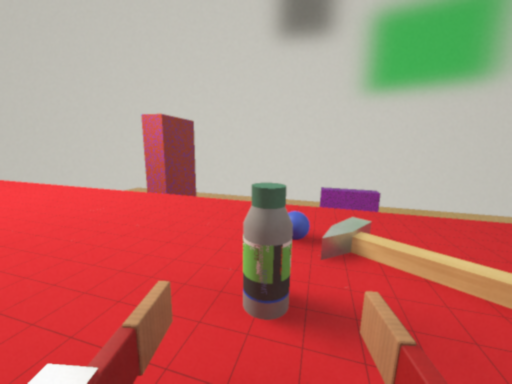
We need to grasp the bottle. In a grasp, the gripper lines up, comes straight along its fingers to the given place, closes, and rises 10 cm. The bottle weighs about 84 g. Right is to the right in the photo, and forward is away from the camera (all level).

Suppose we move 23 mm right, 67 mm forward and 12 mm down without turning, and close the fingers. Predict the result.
It's held firmly, and lifts cleanly.

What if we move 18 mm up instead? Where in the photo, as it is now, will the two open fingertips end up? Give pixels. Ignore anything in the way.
[170, 272] and [365, 282]

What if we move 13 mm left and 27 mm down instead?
[152, 341] and [334, 352]

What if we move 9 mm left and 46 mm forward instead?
[181, 261] and [321, 267]
